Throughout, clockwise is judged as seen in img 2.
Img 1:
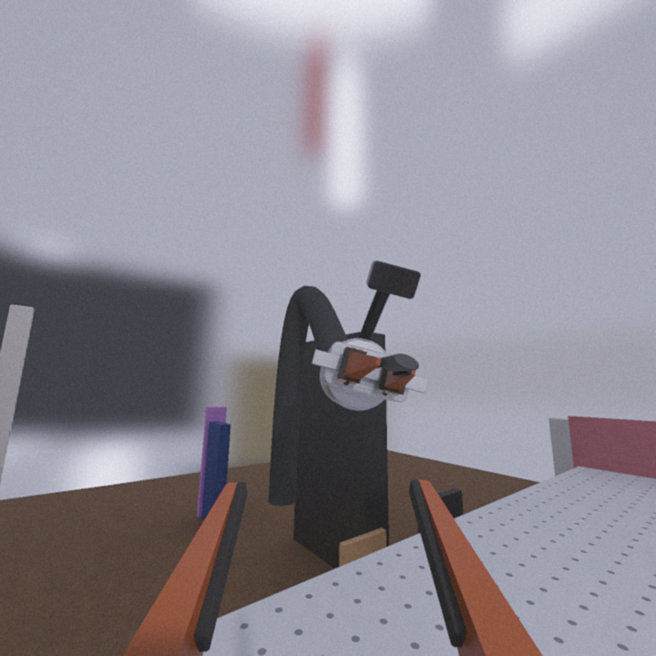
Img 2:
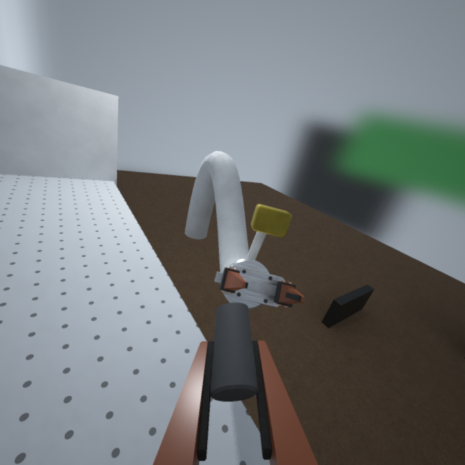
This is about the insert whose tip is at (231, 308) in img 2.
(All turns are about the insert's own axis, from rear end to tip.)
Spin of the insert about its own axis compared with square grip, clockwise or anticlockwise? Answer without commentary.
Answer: Anticlockwise
